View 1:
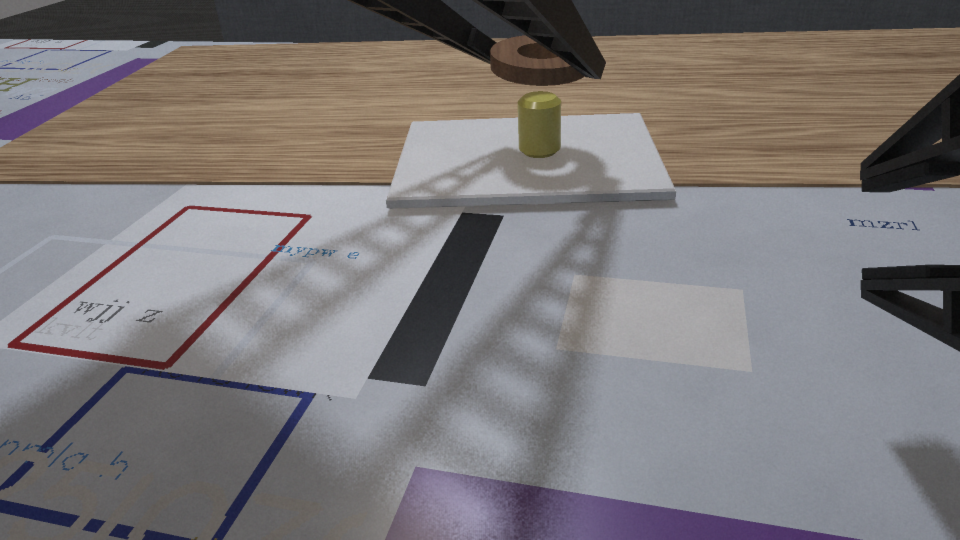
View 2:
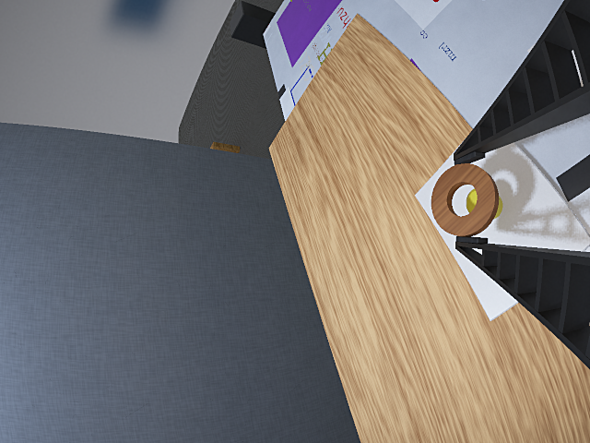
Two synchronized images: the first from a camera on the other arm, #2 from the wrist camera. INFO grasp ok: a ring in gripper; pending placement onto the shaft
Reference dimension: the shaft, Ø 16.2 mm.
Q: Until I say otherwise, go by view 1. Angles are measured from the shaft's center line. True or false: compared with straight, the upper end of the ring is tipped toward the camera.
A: True
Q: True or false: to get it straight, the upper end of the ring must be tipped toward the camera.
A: False
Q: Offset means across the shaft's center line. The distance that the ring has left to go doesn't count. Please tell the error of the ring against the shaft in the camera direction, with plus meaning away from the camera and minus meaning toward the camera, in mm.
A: +2 mm
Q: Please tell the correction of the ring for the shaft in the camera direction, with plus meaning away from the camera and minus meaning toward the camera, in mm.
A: -2 mm
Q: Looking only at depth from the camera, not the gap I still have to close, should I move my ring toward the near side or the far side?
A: Toward the near side.
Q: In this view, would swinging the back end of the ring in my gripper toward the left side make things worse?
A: No
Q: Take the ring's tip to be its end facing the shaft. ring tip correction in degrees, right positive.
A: 3
